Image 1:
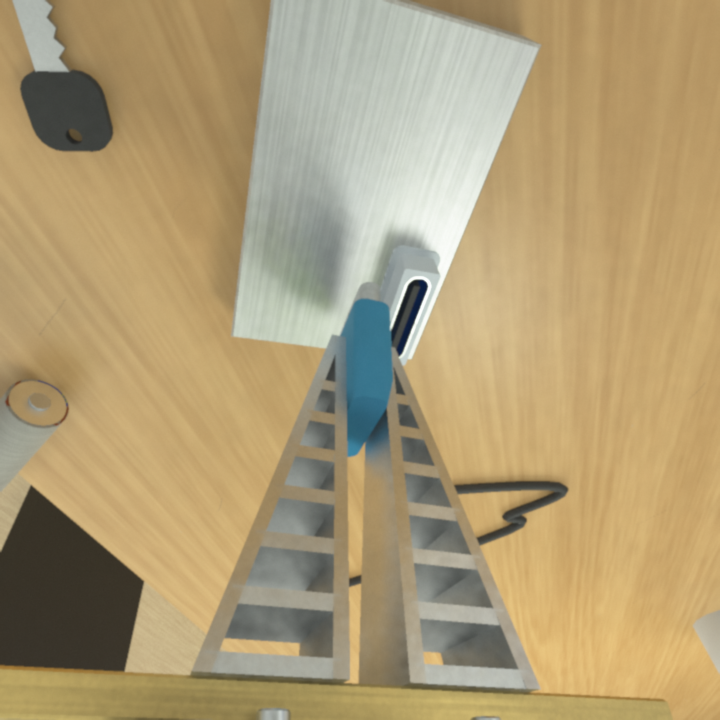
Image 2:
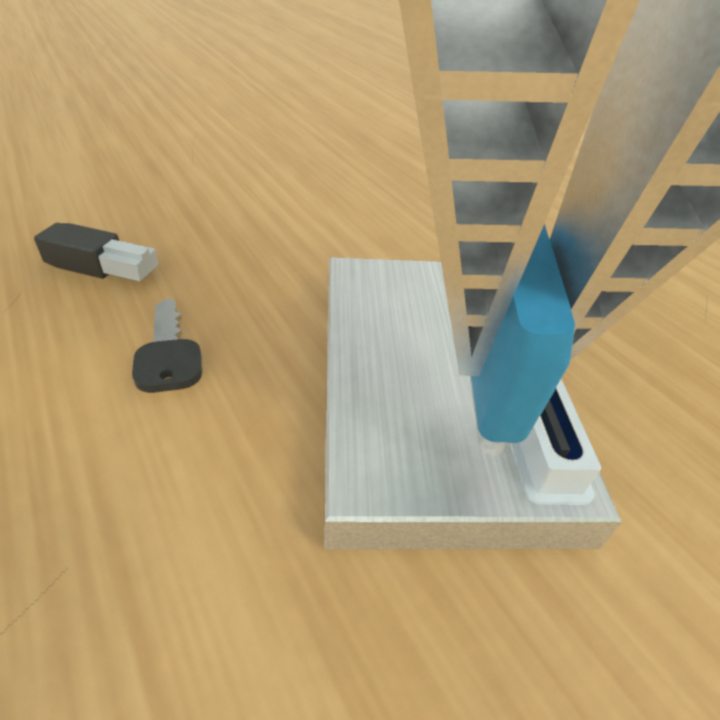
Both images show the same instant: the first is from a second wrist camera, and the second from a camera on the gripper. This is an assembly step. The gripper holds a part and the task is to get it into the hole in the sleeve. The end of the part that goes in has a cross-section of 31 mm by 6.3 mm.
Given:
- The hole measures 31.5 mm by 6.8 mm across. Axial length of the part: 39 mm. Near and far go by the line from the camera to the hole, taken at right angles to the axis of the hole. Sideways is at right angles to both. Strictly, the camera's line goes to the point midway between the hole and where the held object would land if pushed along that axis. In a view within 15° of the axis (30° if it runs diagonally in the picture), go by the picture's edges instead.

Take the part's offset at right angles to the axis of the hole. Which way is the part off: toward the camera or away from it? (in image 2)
Toward the camera, 7.8 mm.
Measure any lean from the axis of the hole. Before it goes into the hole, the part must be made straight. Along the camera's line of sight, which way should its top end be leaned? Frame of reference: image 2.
Away from the camera
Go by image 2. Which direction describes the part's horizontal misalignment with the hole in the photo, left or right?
Left
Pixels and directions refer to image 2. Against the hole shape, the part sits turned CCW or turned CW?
CW
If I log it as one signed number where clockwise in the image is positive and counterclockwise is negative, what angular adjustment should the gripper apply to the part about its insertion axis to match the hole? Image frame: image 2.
-3°
